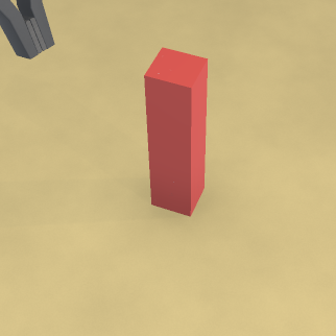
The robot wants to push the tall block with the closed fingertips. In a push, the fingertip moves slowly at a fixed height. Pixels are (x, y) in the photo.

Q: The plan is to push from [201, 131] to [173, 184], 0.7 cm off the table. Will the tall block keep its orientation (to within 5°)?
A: No.
